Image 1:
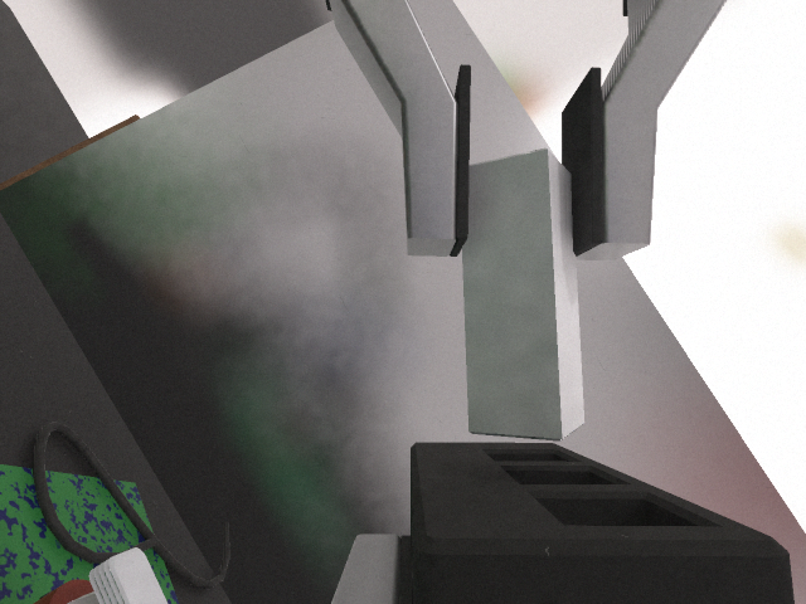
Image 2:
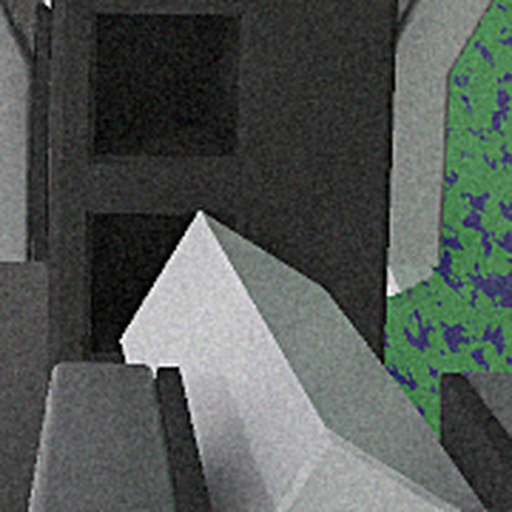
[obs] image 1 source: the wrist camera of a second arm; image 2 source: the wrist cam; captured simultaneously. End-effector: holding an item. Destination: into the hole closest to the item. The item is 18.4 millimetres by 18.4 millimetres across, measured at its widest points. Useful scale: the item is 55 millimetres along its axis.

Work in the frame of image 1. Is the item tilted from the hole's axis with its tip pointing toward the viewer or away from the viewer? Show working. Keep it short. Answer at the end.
If it were straight, the item would be seen about 85° from end-on
It's seen about 80° from end-on
Its back end leans 85 - 80 = 5° toward the viewer, so its tip points away from the viewer
Final answer: away
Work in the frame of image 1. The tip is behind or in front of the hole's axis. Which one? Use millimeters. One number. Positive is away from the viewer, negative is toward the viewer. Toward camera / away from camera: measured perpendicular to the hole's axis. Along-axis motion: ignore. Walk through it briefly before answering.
Image 1: tip at (528, 429), hole at (559, 474)
Image 2: tip at (222, 312), hole at (163, 287)
Let g be the gap along the axis, d the offset away from image 1's camera, and s the offset to the right in image 1
s ≈ -5.7 mm
In image 1 it looks 8.4 mm out along the axis: 0.99 g + 0.17 d = 8.4
In image 2 it looks 4.4 mm out along the axis: 0.44 g + 0.78 d - 0.45 s = 4.4
Solving: g = 8.9 mm, d = -2.7 mm
Final answer: -2.7
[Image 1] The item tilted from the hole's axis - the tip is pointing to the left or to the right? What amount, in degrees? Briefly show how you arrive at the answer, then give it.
Tip at (528, 429)
50 mm back along its center line: (517, 191)
If it were straight, that would be at (520, 197)
The difference has a component of 1.9 px to the left
At about 4.74 px/mm, that's 1.9 / 4.74 = 0.4 mm
Its back end leans asin(0.4 / 50) = 0° that way
Final answer: 0°
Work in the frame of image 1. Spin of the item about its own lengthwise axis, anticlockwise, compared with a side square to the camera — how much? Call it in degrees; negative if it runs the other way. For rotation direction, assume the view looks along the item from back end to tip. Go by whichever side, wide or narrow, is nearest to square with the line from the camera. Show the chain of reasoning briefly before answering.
Across its tip, its midline runs from (489, 426) to (571, 432)
Square to the camera, that would run from (486, 429) to (572, 430)
So it's rolled about 18° clockwise
Final answer: -18
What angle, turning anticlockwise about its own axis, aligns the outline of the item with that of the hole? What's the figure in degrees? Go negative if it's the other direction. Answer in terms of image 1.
31
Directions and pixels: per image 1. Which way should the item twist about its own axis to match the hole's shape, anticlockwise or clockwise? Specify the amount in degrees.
31° anticlockwise
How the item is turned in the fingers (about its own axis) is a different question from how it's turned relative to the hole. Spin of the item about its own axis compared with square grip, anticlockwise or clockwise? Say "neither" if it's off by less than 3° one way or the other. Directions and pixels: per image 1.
clockwise
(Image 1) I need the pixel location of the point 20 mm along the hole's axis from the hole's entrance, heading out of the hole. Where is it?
(554, 375)
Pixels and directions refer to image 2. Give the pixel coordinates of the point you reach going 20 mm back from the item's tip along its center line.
(259, 386)
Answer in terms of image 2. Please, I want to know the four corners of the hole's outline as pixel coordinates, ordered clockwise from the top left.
(93, 216), (236, 217), (232, 357), (90, 356)
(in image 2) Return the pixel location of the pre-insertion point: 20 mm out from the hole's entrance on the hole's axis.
(183, 367)
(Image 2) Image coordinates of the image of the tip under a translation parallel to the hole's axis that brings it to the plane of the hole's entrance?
(210, 279)
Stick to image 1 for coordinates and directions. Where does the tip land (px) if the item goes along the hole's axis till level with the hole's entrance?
(530, 474)
